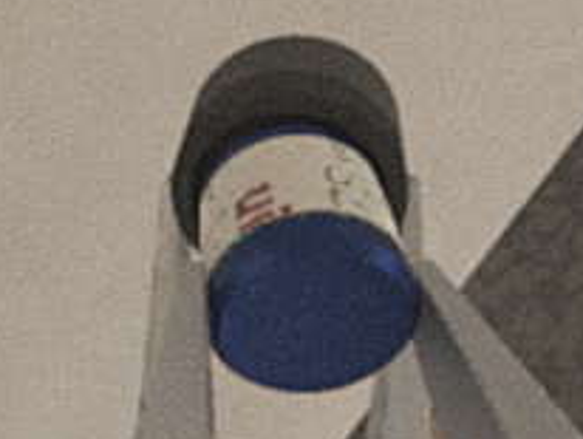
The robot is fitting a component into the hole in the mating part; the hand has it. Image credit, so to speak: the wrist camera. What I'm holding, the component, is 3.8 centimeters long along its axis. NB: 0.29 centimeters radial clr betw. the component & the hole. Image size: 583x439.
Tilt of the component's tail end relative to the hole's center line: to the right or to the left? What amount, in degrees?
Right, 10°

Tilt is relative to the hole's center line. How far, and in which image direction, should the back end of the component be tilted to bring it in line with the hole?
10° to the left

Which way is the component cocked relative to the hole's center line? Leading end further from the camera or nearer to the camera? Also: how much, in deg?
0°

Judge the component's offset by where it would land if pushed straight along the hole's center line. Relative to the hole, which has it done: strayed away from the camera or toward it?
toward

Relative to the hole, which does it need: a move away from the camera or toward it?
away
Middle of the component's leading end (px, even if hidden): (286, 198)
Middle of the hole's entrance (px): (285, 201)
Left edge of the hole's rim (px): (189, 193)
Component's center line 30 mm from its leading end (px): (307, 299)
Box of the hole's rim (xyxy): [189, 113, 387, 276]
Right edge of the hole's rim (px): (385, 209)
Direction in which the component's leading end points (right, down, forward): [0.01, -0.63, 0.77]
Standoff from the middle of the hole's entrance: 4 mm
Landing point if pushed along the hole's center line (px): (287, 186)
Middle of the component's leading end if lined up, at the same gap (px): (284, 213)
